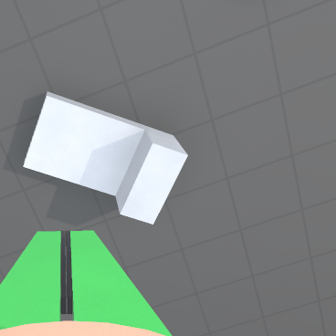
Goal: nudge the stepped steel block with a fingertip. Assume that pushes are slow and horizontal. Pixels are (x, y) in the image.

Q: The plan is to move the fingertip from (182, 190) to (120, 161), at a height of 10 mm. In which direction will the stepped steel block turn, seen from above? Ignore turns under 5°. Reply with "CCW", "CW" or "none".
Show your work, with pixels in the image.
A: In the image, it goes mostly left.
The center of mass is at (116, 160).
The push's line passes through the center of mass.
Pushing left, through the center of mass, slides it with almost no turn.
Answer: none
